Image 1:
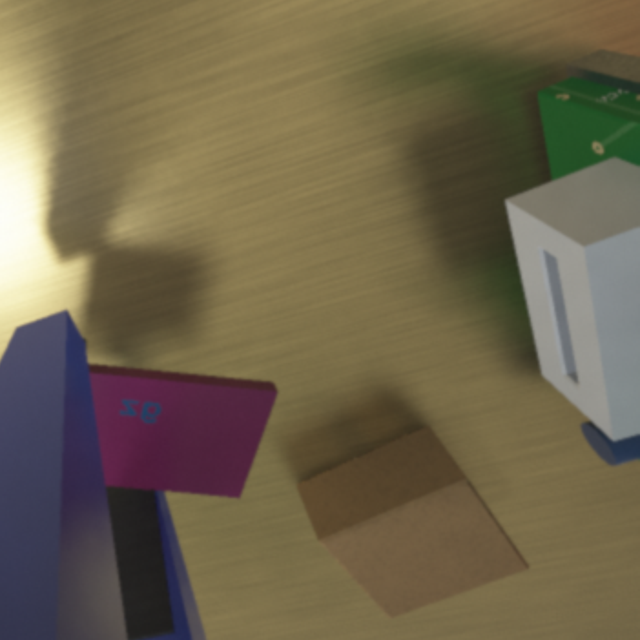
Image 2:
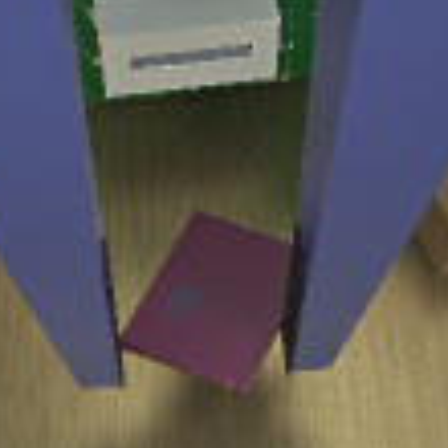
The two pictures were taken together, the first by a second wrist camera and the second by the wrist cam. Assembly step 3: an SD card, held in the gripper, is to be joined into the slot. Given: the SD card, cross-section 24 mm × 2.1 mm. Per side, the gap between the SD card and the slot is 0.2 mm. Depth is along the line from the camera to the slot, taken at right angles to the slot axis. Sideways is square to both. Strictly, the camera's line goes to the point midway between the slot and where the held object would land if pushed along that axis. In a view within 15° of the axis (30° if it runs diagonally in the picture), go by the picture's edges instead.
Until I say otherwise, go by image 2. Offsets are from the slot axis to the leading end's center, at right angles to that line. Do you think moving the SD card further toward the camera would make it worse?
No
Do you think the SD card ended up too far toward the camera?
No
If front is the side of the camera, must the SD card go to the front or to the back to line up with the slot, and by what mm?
To the front, 1.4 mm.
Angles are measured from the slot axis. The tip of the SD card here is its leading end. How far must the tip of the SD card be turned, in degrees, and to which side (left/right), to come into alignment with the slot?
32.9 degrees, left
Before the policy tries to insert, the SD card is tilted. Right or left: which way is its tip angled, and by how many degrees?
Right, 32.9 degrees
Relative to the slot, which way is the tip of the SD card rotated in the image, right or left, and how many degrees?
Right, 32.9 degrees
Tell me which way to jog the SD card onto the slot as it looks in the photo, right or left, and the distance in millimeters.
Left, 4.5 millimeters
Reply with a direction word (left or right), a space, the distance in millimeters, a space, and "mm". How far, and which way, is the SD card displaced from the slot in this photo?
right 4.5 mm
